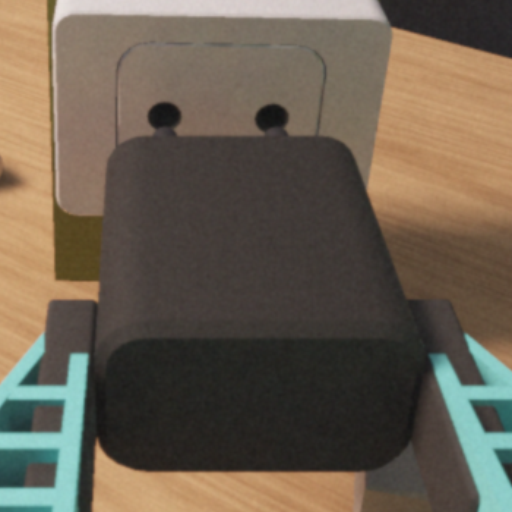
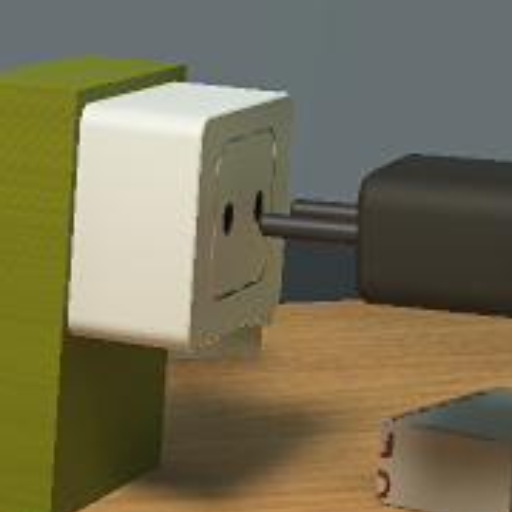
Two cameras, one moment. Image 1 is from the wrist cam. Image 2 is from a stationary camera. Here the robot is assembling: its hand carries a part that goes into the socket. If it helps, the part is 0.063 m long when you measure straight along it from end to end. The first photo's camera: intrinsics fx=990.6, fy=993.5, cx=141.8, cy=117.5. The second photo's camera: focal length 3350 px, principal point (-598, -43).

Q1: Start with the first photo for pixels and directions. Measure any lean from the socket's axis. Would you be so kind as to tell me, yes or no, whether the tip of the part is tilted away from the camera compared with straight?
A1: Yes
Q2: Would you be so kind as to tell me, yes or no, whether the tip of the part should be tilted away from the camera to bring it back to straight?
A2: No
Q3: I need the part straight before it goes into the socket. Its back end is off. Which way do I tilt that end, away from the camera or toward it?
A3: Away from the camera.
